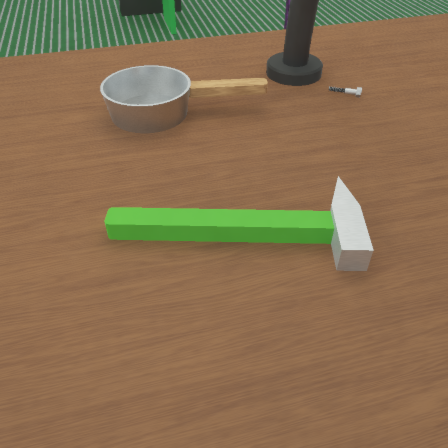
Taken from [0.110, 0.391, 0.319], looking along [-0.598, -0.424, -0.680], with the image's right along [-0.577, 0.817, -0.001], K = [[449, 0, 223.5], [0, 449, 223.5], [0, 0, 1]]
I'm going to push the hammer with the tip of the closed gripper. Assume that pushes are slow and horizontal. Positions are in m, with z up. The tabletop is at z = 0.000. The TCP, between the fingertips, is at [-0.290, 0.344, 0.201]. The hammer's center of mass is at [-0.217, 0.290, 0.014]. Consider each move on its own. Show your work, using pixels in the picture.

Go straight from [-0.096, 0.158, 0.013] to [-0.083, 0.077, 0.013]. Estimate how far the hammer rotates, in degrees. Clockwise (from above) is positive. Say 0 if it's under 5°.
Center of mass: [330, 227]
Path: [149, 243] to [81, 218]
Looking along the push, its line passes 0.098 m left of the center of mass.
The fingertip meets that side 66° from head-on, so it slides along it, and the force ends up near the center of mass.
Answer: 0

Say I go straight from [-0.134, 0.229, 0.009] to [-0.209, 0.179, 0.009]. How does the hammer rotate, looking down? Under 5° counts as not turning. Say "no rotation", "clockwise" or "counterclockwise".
Center of mass: [330, 227]
Path: [232, 254] to [233, 194]
Looking along the push, its line passes 0.097 m left of the center of mass.
Pushing on the left turns it clockwise.
Answer: clockwise
